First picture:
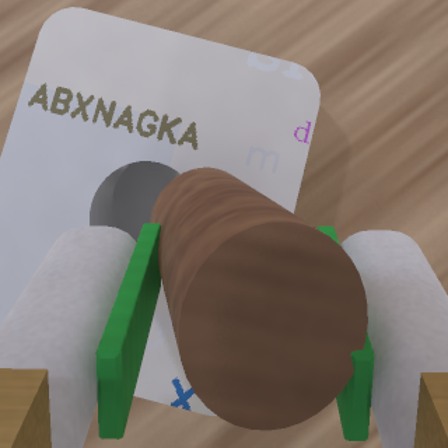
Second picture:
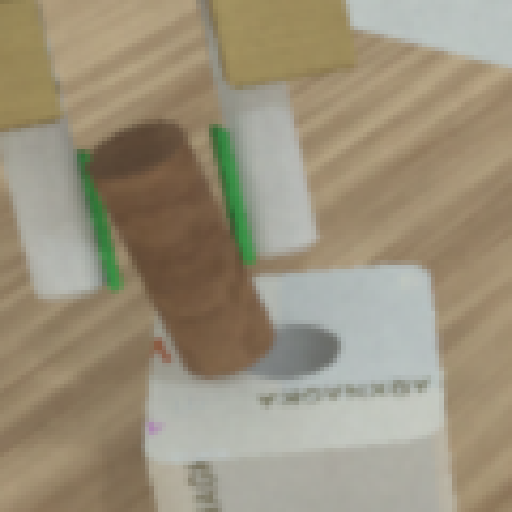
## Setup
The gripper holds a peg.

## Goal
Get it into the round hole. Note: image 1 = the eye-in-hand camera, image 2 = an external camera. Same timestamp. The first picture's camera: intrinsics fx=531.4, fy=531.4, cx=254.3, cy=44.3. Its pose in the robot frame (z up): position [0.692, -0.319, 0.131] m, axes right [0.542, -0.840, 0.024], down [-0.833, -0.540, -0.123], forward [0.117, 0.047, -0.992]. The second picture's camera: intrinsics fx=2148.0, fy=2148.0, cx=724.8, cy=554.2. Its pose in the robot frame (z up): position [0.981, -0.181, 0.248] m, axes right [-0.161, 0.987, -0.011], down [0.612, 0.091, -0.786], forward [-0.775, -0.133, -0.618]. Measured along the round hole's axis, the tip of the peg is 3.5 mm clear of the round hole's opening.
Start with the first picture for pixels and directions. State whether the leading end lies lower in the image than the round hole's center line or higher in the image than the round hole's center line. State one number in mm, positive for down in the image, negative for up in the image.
0
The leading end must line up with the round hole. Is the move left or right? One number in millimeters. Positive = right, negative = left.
-10
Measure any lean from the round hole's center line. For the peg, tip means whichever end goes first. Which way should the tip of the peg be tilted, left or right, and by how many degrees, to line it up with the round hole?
Right, 13 degrees
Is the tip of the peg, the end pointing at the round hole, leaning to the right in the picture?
No
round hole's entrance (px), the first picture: (144, 216)
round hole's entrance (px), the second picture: (289, 351)
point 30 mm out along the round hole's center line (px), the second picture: (266, 205)
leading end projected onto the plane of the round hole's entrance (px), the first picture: (205, 217)
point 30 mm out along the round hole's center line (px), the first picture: (97, 267)
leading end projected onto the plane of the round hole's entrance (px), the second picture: (232, 364)
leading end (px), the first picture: (204, 221)
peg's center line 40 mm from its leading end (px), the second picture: (140, 161)
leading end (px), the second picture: (229, 347)
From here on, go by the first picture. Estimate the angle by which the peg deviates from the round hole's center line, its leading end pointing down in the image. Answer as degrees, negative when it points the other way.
-1
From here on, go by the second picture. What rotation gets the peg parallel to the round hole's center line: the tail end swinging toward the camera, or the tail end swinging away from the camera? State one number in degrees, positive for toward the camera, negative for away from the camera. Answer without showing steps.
-1
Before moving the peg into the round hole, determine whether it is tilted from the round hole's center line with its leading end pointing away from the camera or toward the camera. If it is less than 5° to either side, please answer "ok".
ok
